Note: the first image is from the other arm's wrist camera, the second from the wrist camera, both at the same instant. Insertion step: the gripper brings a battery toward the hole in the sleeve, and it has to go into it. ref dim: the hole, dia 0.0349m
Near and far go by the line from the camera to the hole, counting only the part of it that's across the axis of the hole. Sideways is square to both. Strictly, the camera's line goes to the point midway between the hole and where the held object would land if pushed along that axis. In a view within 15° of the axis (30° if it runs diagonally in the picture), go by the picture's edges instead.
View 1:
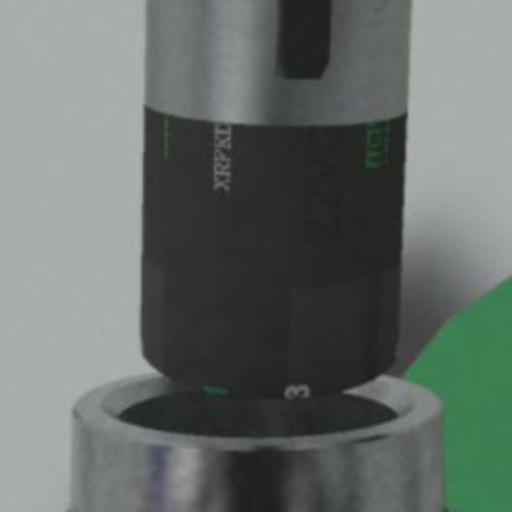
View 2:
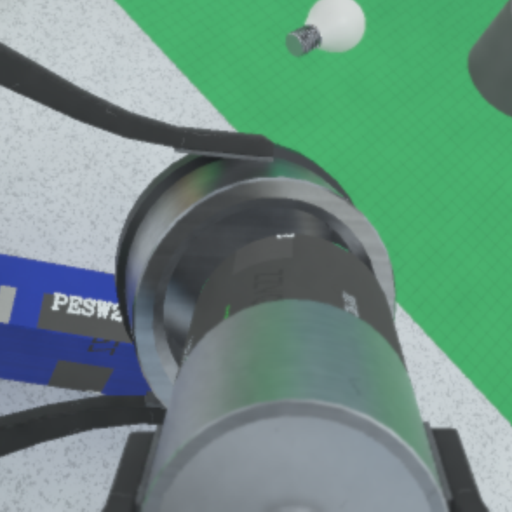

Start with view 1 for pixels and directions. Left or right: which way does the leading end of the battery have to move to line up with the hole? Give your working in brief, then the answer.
Leading end at (269,344), hole at (258,398)
Gap along the axis ≈ 6.0 mm
Pushed straight in, it lands at (268,393)
Its miss has a component of 10.4 px right
Scale that way ≈ 7.93 px/mm
Offset = 10.4 / 7.93 = 1.3 mm
Final answer: Left
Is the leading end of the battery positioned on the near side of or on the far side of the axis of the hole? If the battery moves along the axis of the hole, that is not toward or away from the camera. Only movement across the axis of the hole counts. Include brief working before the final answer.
View 1: leading end at (269,344), hole at (258,398)
View 2: leading end at (292,333), hole at (268,311)
Let g be the gap along the axis, d the offset away from view 1's camera, and s the offset to the right in view 1
s ≈ 1.3 mm
In view 1 it looks 6.4 mm out along the axis: 0.98 g + 0.21 d = 6.4
In view 2 it looks 1.6 mm across the axis (right is positive): 0.81 d - 0.59 s = 1.6
Solving: g = 5.9 mm, d = 2.9 mm
Final answer: Far side
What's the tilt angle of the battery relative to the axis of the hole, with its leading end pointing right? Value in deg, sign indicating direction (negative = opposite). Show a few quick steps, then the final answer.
Leading end at (269,344)
30 mm back along its center line: (275,112)
If it were straight, that would be at (269,110)
The difference has a component of 5.7 px right
At about 7.74 px/mm, that's 5.7 / 7.74 = 0.7 mm
Its rear end leans asin(0.7 / 30) = 1° that way, so its leading end points left
Final answer: -1
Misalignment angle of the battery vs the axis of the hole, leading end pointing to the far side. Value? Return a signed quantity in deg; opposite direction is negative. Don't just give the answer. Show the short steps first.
If it were straight, the battery would be seen about 81° from end-on
It's seen about 68° from end-on
Its rear end leans 81 - 68 = 13° to the near side, so its leading end points to the far side
Final answer: 13
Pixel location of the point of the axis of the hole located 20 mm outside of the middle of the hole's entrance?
(259,234)
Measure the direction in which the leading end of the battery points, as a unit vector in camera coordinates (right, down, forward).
[-0.03, 1.00, 0.09]
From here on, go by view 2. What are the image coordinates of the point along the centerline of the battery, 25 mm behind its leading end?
(292,401)
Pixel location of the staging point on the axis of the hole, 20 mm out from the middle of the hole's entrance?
(295,358)
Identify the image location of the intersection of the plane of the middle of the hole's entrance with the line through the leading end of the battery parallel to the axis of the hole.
(284,320)
